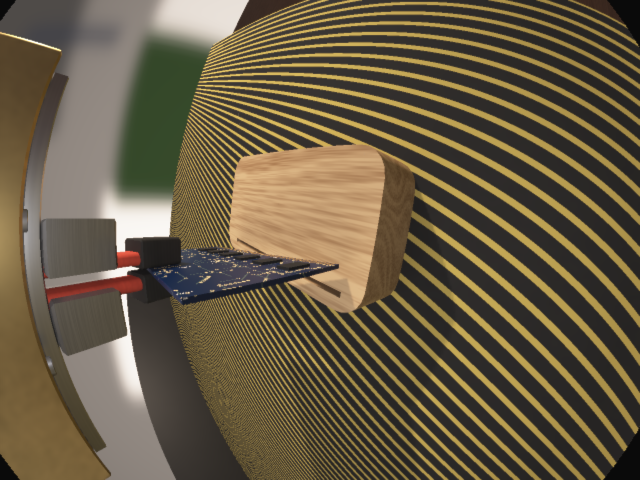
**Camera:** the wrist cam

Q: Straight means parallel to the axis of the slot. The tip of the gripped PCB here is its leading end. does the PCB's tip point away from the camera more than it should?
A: yes
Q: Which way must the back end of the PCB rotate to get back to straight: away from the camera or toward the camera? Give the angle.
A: Away from the camera, 6°
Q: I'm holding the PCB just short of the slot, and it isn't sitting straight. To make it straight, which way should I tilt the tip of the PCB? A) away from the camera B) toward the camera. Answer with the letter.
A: B
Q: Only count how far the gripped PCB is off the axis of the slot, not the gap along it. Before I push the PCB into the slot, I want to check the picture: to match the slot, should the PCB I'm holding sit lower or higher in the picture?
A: lower
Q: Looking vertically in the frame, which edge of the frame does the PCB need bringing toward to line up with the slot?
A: The bottom edge
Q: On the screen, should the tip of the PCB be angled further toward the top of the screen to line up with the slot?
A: No
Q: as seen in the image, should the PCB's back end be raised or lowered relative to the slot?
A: it should be raised.
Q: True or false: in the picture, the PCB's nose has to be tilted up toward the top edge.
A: False
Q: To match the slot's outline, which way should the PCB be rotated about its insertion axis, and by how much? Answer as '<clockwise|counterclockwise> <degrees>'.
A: clockwise 10
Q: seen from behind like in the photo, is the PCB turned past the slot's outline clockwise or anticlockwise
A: anticlockwise
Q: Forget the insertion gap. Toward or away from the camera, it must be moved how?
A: Away from the camera
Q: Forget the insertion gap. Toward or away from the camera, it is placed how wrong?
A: Too much toward the camera
